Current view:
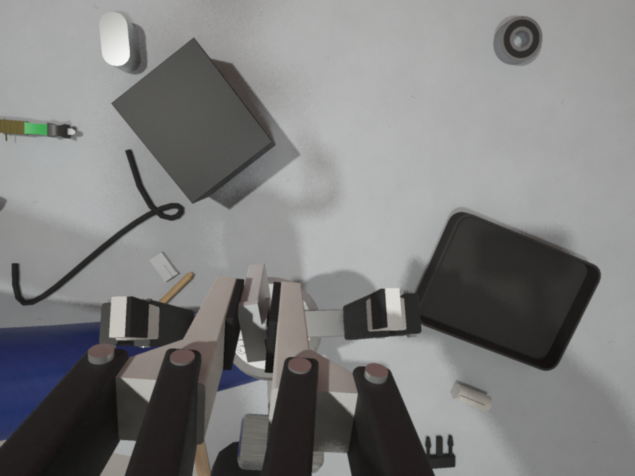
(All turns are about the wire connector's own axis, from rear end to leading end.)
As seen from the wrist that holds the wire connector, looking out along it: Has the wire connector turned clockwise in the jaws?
no
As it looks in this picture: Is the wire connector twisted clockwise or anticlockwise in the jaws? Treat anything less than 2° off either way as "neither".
anticlockwise
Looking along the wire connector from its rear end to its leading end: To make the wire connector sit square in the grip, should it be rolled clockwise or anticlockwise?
clockwise
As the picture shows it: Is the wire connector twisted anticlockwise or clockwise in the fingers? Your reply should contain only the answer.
anticlockwise
